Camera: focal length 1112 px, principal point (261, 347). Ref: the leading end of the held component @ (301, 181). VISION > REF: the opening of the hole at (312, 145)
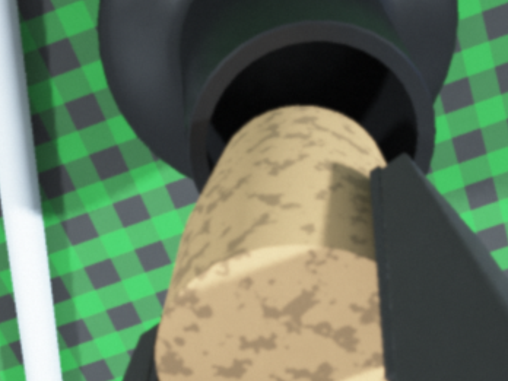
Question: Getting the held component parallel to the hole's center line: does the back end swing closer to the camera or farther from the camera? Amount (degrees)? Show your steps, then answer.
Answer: Leading end at (301, 181)
30 mm back along its center line: (299, 300)
If it were straight, that would be at (327, 282)
The difference has a component of 11.5 px farther from the camera
At about 6.41 px/mm, that's 11.5 / 6.41 = 1.8 mm
Its back end leans asin(1.8 / 30) = 3° that way, so its leading end points closer to the camera
Answer: 3 degrees closer
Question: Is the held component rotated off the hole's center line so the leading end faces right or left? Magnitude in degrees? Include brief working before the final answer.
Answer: Leading end at (301, 181)
30 mm back along its center line: (299, 300)
If it were straight, that would be at (327, 282)
The difference has a component of 32.3 px left
At about 7.59 px/mm, that's 32.3 / 7.59 = 4.3 mm
Its back end leans asin(4.3 / 30) = 8° that way, so its leading end points right
Answer: 8 degrees right
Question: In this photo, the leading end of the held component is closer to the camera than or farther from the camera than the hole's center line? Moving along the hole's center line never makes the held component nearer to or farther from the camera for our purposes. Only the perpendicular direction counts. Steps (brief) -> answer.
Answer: Leading end at (301, 181), hole at (312, 145)
Gap along the axis ≈ 9.1 mm
Pushed straight in, it lands at (295, 156)
Its miss has a component of 5.9 px farther from the camera
Scale that way ≈ 5.73 px/mm
Offset = 5.9 / 5.73 = 1.0 mm
Answer: Farther
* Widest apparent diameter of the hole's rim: 214 px
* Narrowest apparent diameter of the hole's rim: 194 px
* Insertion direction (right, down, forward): [-0.08, -0.56, 0.82]
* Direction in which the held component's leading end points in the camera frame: [0.04, -0.64, 0.77]
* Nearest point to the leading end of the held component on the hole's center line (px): (319, 170)
